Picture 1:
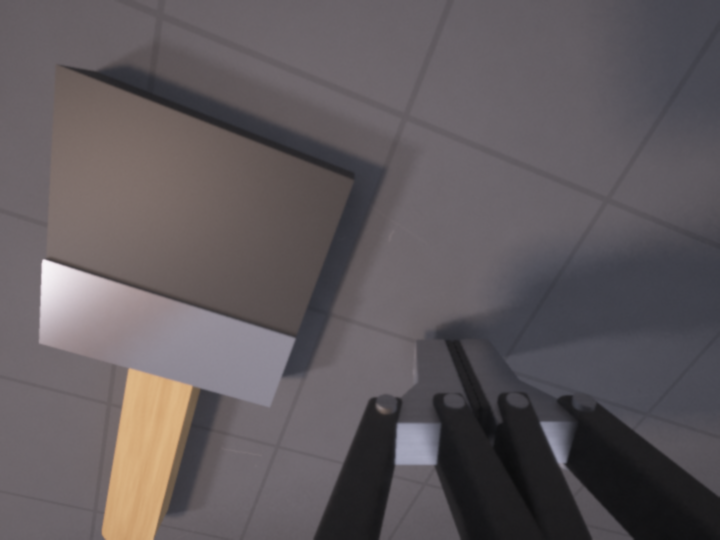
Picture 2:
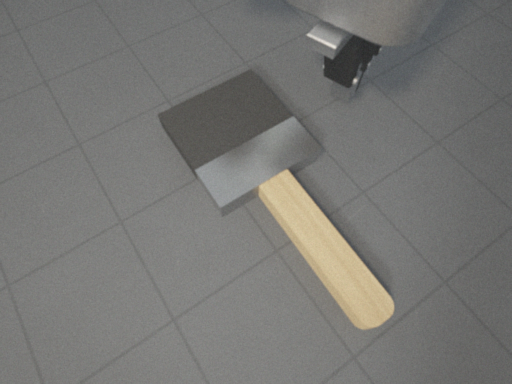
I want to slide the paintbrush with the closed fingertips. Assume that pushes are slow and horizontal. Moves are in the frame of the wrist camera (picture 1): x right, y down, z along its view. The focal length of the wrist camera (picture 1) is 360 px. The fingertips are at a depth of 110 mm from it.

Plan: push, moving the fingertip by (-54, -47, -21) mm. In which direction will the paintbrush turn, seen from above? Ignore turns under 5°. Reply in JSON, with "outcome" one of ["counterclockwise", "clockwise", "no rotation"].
{"outcome": "counterclockwise"}

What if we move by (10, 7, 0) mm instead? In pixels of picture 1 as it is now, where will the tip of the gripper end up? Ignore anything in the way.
(483, 377)

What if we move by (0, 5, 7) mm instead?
(445, 366)

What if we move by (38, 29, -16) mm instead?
(610, 481)

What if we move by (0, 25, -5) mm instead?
(454, 446)
